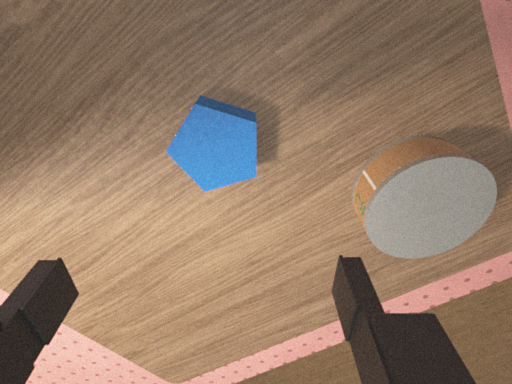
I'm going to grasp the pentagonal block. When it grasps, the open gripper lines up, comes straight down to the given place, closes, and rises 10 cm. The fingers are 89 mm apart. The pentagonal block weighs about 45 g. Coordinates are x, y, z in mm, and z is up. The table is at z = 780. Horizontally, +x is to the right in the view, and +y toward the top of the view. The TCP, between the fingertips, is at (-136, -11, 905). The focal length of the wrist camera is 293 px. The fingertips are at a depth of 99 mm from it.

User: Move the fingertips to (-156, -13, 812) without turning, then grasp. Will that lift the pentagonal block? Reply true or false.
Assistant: false
